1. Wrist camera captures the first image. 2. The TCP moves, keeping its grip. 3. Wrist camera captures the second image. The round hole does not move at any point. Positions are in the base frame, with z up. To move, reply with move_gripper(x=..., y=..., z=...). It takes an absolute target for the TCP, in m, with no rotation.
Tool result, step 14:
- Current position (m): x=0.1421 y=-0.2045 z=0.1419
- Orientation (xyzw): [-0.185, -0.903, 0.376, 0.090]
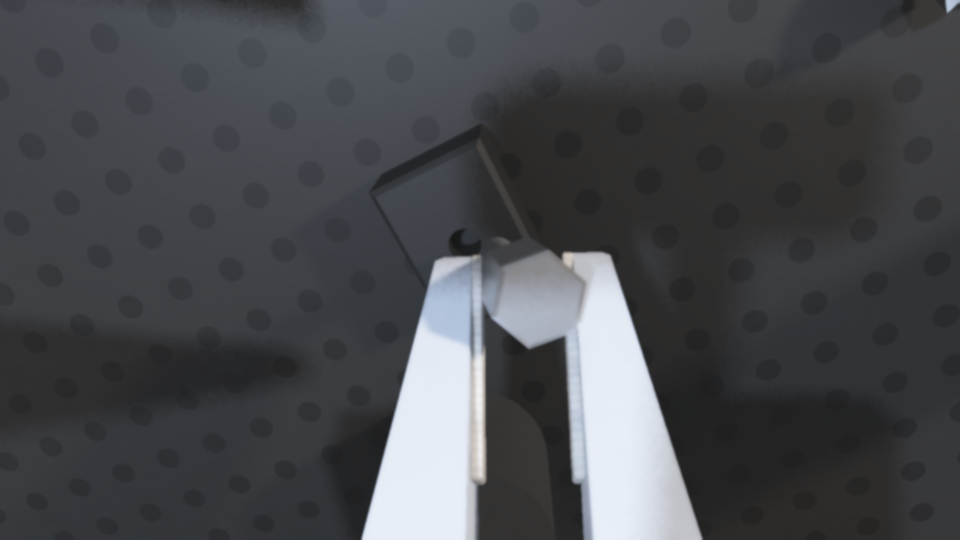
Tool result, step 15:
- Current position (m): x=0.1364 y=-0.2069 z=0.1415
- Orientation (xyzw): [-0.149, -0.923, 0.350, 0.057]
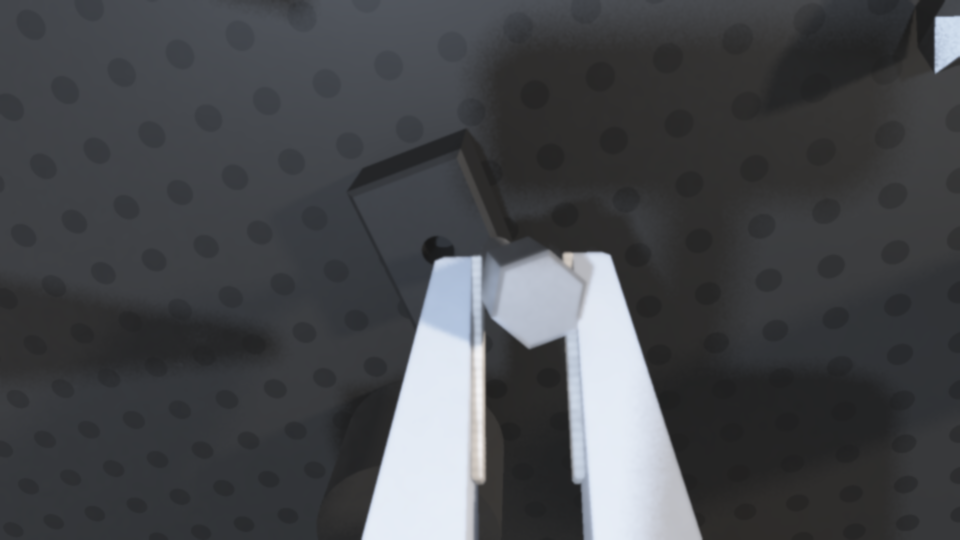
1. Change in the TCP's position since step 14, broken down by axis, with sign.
x=-0.0057 y=-0.0024 z=-0.0004
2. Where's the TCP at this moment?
x=0.1364 y=-0.2069 z=0.1415
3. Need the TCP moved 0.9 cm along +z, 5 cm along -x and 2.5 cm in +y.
move_gripper(x=0.0864, y=-0.1819, z=0.1505)
